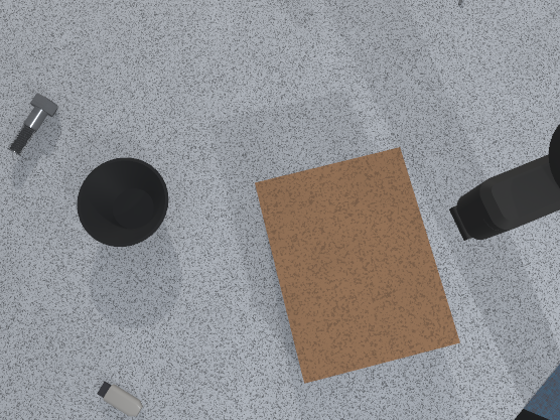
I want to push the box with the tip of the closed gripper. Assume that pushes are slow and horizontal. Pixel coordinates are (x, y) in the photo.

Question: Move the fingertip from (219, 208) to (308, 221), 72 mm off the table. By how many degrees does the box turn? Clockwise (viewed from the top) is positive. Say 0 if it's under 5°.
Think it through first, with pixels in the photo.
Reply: In the photo, it goes mostly right.
The center of mass is at (349, 264). Projected to the push's height, it's at (353, 261).
The push's line passes above the center of mass.
Pushing right, above the center of mass, turns it clockwise.
Answer: 14
